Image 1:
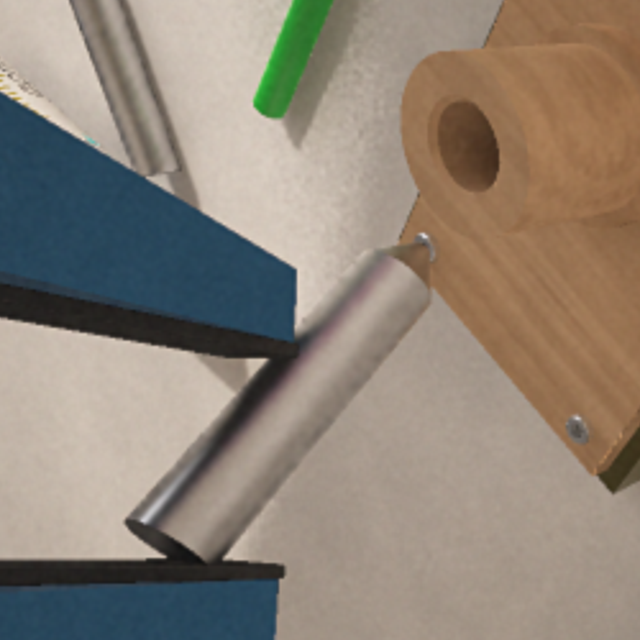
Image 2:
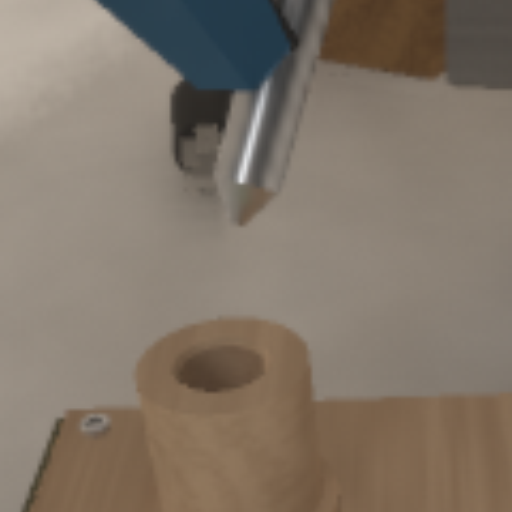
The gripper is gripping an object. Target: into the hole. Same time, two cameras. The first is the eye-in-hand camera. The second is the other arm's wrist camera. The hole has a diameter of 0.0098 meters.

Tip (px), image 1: (422, 249)
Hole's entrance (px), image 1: (463, 148)
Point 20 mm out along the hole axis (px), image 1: (300, 172)
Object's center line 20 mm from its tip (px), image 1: (301, 391)
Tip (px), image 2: (236, 223)
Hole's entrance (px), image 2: (221, 363)
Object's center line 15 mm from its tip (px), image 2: (272, 90)
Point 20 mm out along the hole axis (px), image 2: (197, 202)
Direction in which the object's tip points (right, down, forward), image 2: [-0.26, 0.92, 0.28]
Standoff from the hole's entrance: 12 mm
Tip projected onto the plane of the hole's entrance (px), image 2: (248, 317)
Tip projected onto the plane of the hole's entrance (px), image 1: (512, 228)
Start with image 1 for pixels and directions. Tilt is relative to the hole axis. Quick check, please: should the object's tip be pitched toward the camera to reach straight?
No
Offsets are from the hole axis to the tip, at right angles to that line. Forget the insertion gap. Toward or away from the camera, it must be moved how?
Away from the camera
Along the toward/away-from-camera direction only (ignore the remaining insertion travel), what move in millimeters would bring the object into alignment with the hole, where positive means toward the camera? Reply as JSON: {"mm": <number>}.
{"mm": -4}
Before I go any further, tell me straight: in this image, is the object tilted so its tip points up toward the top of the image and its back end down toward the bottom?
Yes
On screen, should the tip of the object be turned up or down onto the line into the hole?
down
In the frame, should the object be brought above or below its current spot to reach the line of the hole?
Above
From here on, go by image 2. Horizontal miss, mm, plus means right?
4 mm
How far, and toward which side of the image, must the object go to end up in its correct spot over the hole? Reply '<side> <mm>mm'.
left 4mm
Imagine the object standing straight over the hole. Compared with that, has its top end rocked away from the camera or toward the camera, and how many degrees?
Away from the camera, 20 degrees.
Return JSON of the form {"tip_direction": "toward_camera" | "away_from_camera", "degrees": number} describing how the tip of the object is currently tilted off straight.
{"tip_direction": "toward_camera", "degrees": 20}
